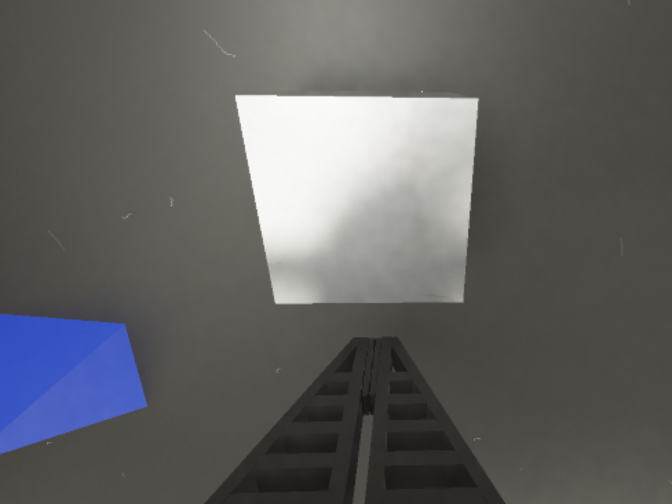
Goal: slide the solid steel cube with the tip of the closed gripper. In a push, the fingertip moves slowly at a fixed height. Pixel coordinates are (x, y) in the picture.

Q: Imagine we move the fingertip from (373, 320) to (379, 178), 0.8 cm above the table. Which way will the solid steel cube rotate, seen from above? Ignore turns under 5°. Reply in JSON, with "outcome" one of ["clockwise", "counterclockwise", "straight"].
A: {"outcome": "straight"}
